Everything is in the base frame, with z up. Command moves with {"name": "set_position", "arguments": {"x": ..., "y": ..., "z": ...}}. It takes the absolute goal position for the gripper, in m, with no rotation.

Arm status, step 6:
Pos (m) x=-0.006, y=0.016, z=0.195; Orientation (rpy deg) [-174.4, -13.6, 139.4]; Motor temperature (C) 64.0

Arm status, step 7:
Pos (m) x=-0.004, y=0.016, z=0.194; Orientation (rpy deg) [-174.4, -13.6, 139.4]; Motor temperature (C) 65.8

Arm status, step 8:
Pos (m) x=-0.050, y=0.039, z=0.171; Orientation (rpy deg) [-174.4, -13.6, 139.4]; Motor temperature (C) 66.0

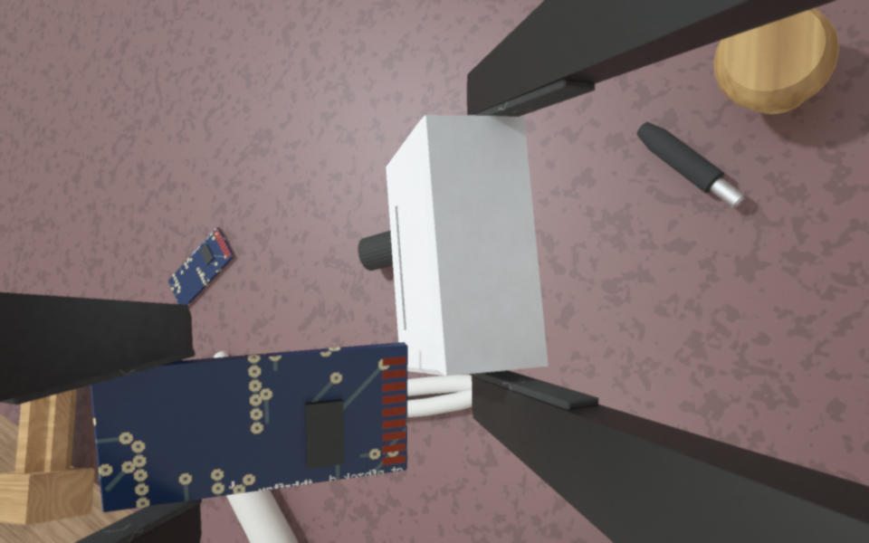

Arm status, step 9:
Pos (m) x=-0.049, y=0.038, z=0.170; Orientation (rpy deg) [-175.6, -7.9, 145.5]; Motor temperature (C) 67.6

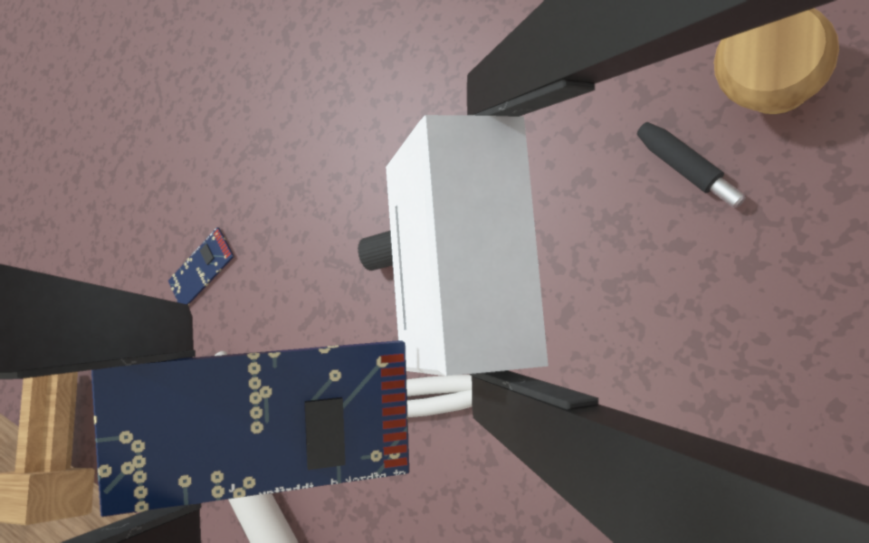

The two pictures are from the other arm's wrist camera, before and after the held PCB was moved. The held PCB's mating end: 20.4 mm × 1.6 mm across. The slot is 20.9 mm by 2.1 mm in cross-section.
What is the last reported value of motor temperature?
67.6 C
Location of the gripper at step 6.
x=-0.006, y=0.016, z=0.195
